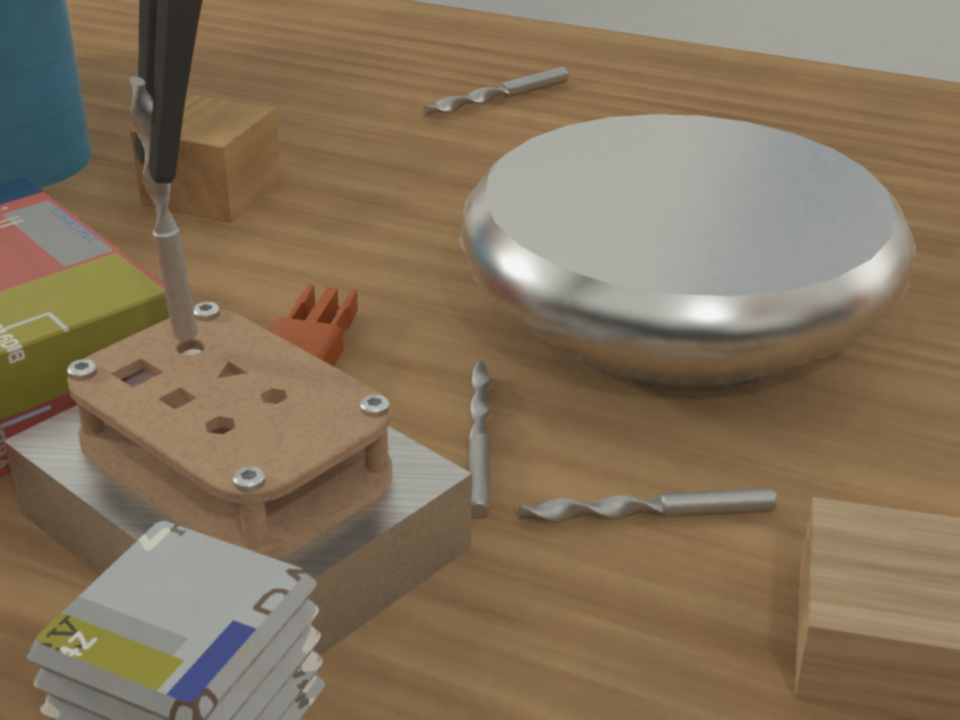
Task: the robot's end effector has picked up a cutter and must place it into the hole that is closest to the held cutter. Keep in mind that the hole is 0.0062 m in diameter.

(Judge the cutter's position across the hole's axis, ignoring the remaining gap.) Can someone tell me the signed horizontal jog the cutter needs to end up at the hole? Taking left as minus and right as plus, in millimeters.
+0.6 mm
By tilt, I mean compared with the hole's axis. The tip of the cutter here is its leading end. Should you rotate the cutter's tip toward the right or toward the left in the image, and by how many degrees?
Toward the left, 3°
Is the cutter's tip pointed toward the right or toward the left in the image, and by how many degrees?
Toward the right, 3°
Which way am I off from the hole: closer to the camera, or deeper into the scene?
Closer to the camera.
